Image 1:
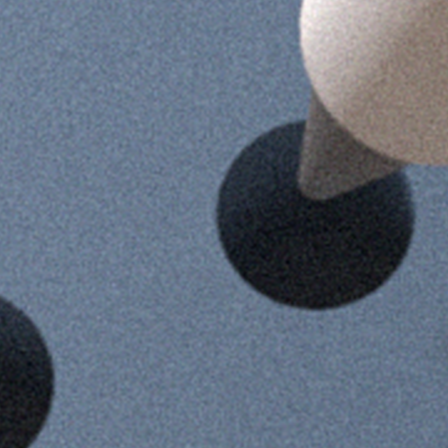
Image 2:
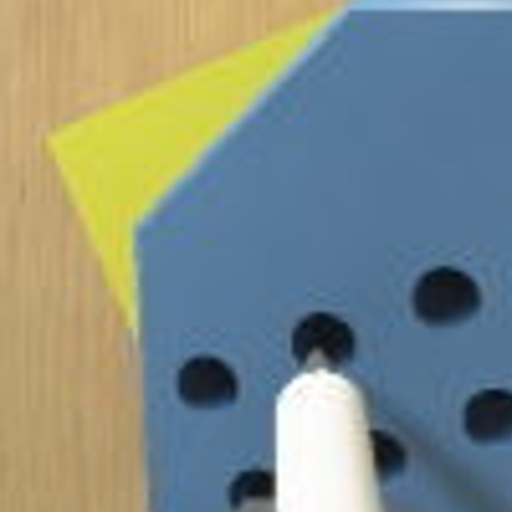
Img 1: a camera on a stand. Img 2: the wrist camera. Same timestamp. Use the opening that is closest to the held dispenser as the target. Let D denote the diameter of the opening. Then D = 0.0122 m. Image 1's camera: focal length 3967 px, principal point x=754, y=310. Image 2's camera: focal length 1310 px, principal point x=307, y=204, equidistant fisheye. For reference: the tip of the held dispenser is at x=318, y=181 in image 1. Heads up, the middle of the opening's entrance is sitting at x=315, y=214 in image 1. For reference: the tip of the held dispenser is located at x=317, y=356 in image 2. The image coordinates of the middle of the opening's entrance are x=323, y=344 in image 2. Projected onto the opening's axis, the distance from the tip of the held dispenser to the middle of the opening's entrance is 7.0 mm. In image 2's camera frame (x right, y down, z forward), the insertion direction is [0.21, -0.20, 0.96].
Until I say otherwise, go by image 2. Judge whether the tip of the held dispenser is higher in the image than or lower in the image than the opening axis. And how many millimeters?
higher, 0.1 mm
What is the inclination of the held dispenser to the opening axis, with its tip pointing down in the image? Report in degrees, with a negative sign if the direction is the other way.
0
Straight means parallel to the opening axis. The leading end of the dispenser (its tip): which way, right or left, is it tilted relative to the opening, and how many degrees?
Left, 13°
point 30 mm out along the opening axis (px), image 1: x=308, y=67
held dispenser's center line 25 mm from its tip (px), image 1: x=416, y=56
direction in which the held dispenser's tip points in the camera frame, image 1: [-0.31, 0.24, 0.92]
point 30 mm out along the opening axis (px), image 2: x=287, y=401
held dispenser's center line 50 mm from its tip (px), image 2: x=325, y=470
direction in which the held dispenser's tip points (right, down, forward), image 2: [-0.02, -0.21, 0.98]
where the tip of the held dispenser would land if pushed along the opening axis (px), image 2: x=324, y=344
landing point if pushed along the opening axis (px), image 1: x=319, y=212
